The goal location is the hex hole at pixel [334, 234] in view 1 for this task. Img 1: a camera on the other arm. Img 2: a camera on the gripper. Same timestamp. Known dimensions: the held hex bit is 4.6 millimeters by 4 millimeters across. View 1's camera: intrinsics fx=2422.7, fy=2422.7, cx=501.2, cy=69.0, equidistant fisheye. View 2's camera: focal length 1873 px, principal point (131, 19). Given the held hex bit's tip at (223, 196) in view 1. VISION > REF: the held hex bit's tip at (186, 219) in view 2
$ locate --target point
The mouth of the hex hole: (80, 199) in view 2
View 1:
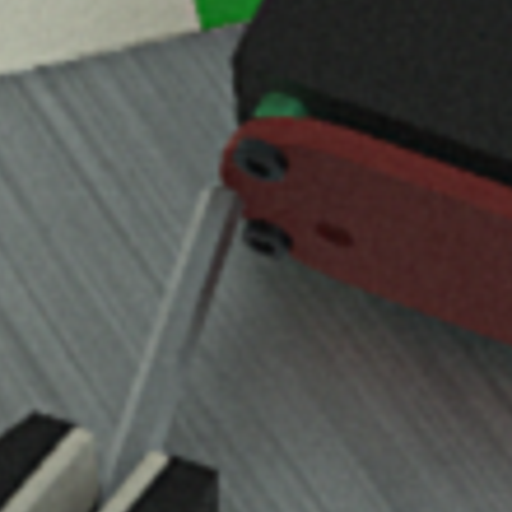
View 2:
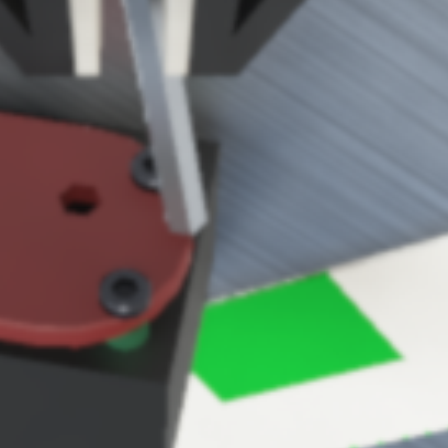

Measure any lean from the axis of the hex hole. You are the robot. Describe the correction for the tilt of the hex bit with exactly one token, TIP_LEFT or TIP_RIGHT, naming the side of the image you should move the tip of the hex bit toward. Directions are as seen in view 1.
TIP_RIGHT

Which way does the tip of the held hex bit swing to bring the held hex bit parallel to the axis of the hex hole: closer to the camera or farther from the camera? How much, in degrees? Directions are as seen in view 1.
5° closer

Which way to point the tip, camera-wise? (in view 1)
Toward the camera.
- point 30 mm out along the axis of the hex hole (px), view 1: (211, 493)
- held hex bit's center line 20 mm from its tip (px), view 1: (164, 367)
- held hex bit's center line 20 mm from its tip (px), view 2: (163, 96)
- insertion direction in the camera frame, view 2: [-0.01, 0.70, 0.71]
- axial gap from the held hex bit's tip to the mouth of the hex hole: 0.7 mm
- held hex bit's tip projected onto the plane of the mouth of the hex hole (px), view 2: (186, 224)
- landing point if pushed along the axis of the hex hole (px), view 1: (226, 190)
